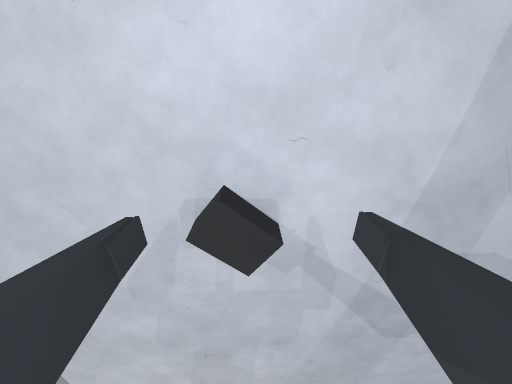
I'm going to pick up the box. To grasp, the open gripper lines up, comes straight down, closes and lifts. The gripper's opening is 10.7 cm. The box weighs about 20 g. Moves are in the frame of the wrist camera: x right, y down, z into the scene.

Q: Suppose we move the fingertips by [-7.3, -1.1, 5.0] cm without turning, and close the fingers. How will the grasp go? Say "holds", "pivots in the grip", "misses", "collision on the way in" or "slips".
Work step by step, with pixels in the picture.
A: Open fingertips: [85, 203] and [227, 200]
Their height above the table: 1.7 cm
Way in: a finger hits the box at [226, 205].
Answer: collision on the way in

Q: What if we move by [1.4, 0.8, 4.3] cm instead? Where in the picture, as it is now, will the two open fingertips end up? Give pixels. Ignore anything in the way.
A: [197, 230] and [343, 226]

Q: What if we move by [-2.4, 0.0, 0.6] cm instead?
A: [105, 227] and [304, 223]
